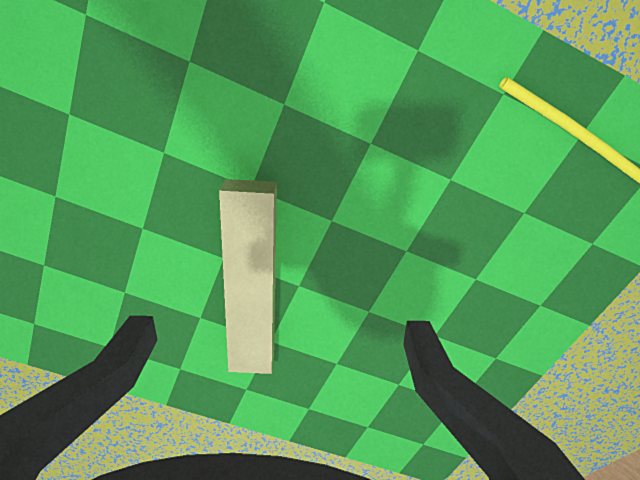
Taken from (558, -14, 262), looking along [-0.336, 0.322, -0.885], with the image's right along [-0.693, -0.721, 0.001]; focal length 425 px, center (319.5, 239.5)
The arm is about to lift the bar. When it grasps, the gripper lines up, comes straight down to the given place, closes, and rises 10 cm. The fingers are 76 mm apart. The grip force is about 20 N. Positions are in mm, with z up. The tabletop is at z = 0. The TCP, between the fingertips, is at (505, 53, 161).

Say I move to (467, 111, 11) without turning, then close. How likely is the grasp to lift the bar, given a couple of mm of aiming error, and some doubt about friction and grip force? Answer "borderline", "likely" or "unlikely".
borderline

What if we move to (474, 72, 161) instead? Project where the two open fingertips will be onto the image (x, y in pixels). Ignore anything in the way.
(195, 409) and (416, 413)

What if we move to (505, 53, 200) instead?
(95, 442) and (435, 447)

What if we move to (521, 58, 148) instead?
(118, 282) and (355, 286)

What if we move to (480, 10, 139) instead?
(315, 257) and (540, 262)

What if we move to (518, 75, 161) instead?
(77, 343) and (322, 347)

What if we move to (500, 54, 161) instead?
(167, 340) and (412, 344)

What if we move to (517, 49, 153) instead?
(138, 281) and (385, 285)
